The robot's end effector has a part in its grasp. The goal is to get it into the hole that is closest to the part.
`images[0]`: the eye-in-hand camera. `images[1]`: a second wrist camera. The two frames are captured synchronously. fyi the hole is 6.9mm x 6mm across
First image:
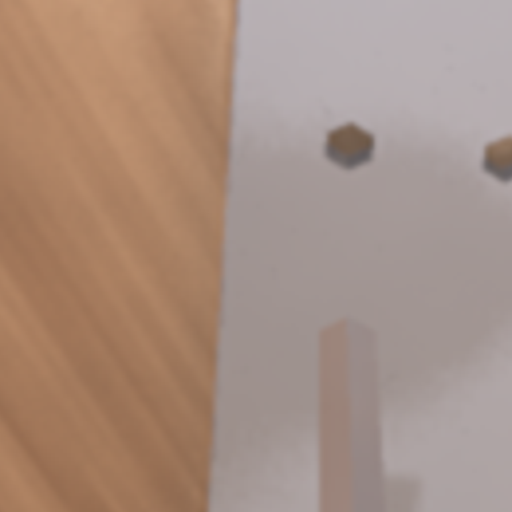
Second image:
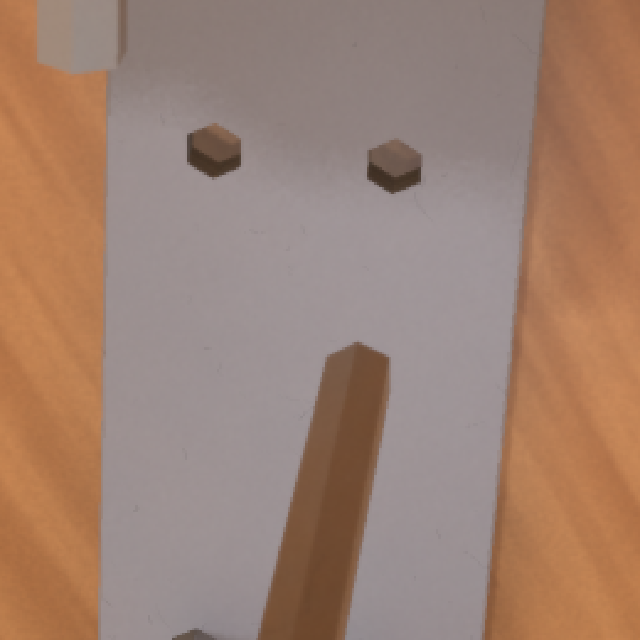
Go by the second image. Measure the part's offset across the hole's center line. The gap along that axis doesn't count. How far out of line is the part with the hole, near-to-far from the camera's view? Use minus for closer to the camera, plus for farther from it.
-0.9 mm
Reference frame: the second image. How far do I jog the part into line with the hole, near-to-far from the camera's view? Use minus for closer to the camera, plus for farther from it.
+0.9 mm
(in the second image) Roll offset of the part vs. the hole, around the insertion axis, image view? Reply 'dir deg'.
ccw 5
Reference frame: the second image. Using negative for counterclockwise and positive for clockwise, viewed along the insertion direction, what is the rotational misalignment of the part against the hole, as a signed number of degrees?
-5°
